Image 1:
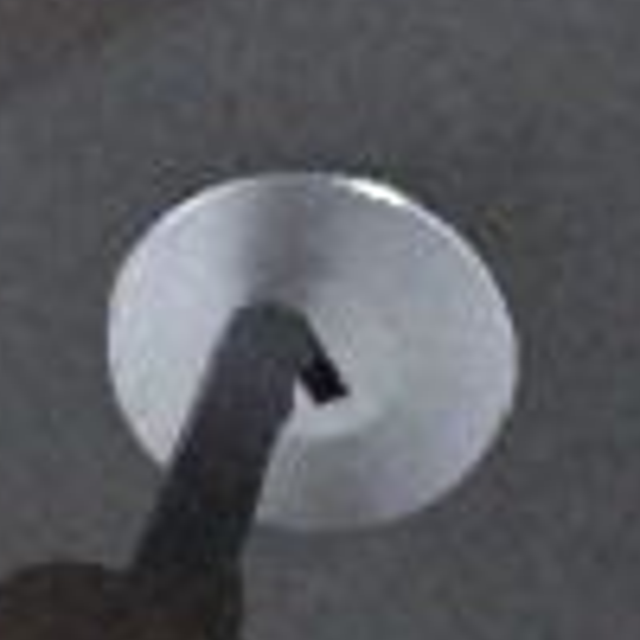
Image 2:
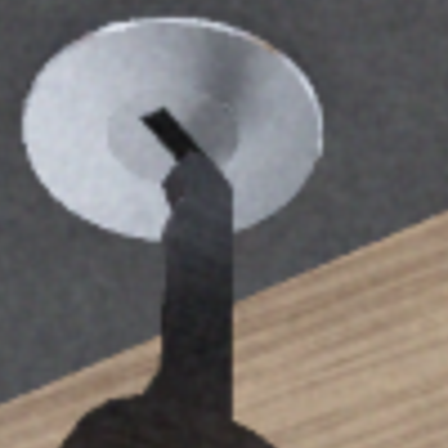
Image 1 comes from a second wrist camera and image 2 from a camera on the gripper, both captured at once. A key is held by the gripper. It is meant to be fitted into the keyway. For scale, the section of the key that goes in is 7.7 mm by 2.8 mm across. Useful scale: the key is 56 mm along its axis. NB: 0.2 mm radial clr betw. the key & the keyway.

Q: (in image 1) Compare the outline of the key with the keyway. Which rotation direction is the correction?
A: Clockwise
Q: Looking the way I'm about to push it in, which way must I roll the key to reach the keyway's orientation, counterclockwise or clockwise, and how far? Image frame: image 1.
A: Clockwise, 30°.
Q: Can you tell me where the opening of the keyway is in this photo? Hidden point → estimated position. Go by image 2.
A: [173, 136]
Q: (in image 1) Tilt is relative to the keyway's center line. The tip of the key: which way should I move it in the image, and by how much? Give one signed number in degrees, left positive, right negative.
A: 3°
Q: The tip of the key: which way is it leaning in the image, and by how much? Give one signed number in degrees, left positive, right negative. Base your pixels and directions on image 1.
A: -3°
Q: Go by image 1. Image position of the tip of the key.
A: [279, 322]
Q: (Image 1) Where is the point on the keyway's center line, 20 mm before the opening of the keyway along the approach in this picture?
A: [266, 545]
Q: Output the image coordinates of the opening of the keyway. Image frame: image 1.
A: [308, 359]
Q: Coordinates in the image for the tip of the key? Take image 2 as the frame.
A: [195, 163]
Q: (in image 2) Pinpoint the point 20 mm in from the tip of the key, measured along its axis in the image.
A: [190, 319]
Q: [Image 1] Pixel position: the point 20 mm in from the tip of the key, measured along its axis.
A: [216, 507]
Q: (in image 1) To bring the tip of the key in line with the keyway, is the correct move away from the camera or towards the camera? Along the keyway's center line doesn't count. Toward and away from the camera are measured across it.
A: Away
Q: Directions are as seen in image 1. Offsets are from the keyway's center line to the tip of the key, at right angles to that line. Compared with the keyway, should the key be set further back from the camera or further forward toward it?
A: Further back
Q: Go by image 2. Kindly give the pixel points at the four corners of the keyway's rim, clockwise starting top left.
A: [138, 117], [164, 105], [206, 154], [181, 166]
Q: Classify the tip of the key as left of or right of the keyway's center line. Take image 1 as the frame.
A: Left
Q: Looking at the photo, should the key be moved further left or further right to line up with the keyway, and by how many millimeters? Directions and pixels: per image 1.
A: Further right, 2.8 mm
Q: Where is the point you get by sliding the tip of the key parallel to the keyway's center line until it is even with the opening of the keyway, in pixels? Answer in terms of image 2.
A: [195, 160]
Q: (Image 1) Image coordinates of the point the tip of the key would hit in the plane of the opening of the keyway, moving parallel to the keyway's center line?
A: [280, 318]
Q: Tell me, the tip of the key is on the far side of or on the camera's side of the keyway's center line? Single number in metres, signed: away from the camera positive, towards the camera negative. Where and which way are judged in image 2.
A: 0.0031
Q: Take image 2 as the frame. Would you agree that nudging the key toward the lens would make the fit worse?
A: No
